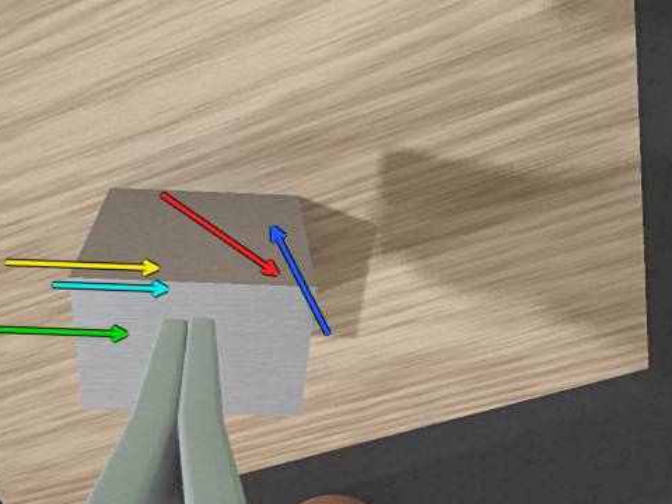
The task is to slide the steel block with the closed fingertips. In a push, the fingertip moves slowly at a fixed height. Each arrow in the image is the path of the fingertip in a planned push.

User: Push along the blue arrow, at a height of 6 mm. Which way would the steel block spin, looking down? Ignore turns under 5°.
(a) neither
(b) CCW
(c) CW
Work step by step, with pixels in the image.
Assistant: The push goes from [327, 333] to [273, 228].
In the image, it goes mostly up.
The center of mass is at [198, 294]. Projected to the push's height, it's at [202, 255].
The push's line passes right of the center of mass.
Pushing up, right of the center of mass, turns it counterclockwise.
Answer: b
